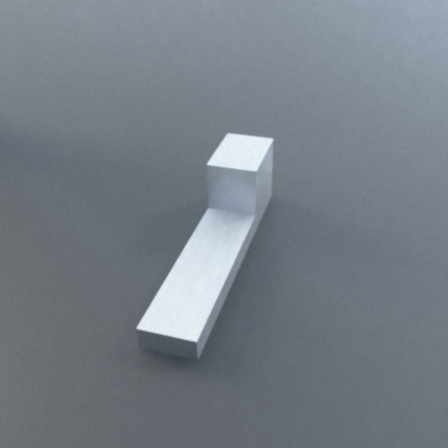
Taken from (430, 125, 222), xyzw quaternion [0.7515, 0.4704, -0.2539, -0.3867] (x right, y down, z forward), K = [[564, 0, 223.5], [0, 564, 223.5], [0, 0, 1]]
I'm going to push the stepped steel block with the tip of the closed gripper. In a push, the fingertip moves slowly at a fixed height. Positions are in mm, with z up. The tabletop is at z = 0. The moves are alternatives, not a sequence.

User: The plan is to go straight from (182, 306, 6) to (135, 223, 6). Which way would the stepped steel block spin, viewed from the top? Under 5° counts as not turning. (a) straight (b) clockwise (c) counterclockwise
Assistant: c

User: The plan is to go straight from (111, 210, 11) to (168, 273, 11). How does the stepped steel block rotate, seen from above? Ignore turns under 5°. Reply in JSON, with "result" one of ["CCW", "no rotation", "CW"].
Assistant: {"result": "CW"}

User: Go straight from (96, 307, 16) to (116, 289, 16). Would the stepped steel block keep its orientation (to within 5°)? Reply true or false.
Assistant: true

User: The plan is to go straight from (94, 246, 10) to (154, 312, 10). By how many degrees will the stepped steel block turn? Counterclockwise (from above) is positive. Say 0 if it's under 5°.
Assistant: -46

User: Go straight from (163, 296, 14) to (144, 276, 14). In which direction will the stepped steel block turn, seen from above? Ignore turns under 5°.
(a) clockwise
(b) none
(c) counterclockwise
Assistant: c

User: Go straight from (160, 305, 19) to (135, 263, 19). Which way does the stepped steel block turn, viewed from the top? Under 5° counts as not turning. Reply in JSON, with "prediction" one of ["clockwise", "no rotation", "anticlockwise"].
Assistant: {"prediction": "anticlockwise"}

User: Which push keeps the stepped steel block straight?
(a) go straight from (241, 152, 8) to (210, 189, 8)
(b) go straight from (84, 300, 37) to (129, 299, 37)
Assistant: (a)
